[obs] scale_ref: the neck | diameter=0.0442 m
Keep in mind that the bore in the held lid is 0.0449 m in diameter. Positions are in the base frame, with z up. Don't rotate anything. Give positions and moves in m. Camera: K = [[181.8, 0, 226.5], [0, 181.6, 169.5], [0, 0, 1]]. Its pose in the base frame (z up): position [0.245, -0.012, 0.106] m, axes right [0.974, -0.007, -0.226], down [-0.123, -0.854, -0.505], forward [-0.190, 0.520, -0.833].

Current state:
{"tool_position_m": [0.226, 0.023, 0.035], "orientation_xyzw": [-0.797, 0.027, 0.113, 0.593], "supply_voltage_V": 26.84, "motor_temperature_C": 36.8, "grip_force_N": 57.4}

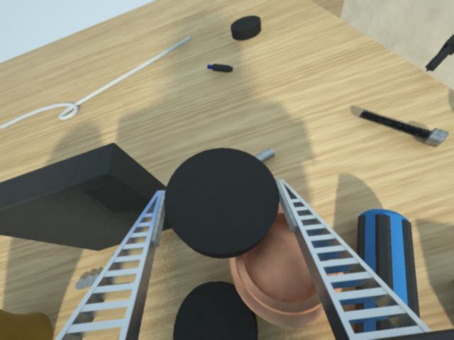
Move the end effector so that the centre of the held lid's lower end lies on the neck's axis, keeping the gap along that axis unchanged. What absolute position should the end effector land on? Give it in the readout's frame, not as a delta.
[0.251, 0.002, 0.035]

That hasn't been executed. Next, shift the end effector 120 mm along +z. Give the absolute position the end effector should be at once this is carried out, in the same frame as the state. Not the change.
[0.226, 0.023, 0.155]
